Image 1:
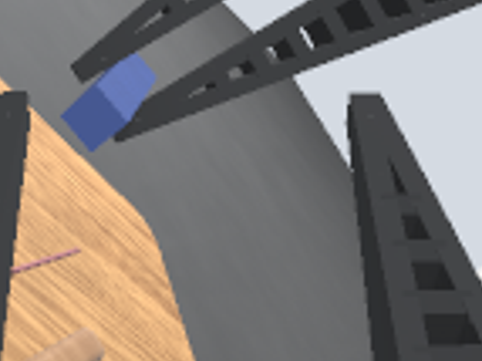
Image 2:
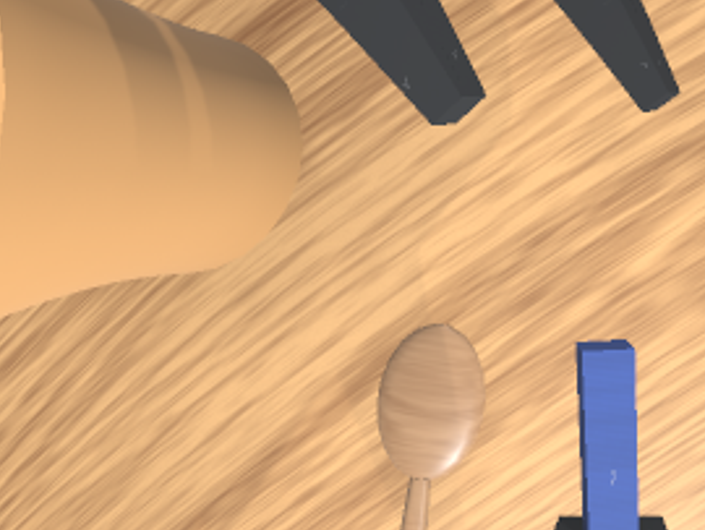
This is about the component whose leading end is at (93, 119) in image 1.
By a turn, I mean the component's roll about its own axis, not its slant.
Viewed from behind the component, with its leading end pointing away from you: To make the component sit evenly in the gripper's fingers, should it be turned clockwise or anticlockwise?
anticlockwise

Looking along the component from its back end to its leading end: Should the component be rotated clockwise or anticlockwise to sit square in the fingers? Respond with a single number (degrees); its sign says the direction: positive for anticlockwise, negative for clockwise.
9.0

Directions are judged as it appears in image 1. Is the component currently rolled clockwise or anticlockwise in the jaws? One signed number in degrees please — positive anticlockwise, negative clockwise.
9.0
